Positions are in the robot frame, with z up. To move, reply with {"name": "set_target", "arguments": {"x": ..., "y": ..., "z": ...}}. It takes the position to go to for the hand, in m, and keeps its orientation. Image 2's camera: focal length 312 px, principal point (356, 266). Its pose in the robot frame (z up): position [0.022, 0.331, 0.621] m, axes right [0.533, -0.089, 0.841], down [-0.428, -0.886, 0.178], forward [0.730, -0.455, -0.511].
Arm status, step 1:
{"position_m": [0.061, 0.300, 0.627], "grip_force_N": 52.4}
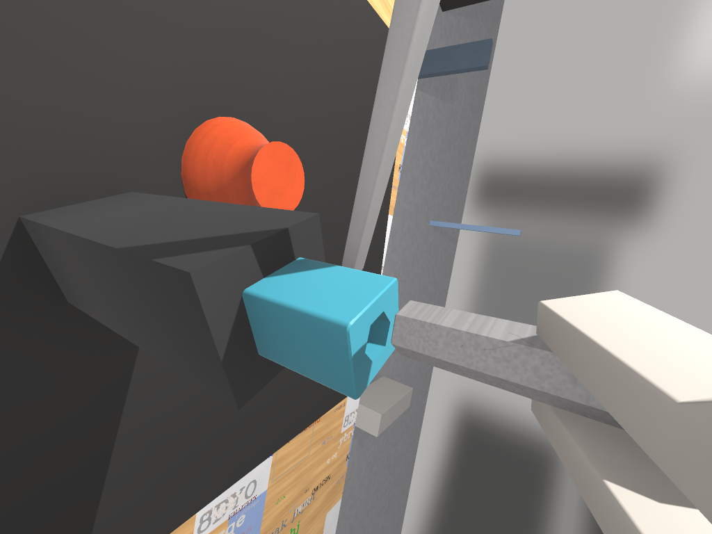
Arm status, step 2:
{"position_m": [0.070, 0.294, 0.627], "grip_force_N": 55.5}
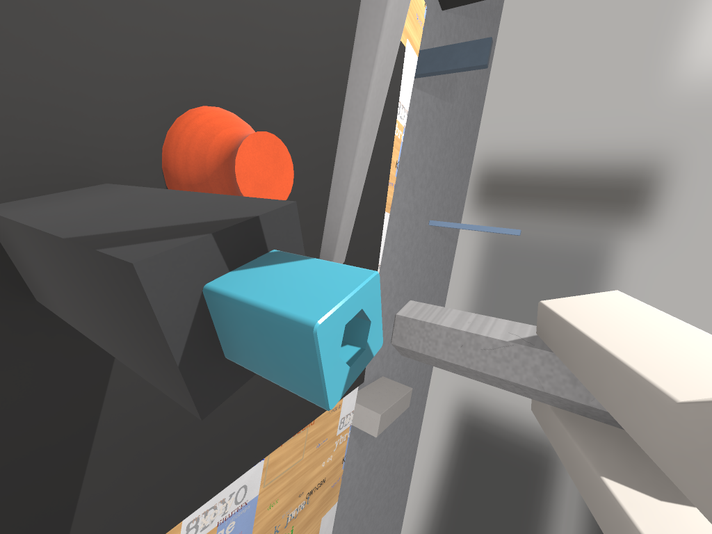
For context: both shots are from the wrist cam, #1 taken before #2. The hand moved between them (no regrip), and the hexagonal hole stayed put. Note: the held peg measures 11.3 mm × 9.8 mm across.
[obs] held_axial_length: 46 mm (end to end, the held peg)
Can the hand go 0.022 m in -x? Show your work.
Now at [0.070, 0.294, 0.627]
Move by [-0.022, 0.000, 0.000]
x: 0.070 - 0.022 = 0.048
y: 0.294 + 0.000 = 0.294
z: 0.627 + 0.000 = 0.627
=> {"name": "set_target", "arguments": {"x": 0.048, "y": 0.294, "z": 0.627}}

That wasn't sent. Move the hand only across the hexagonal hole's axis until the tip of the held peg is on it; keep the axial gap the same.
{"name": "set_target", "arguments": {"x": 0.063, "y": 0.294, "z": 0.627}}
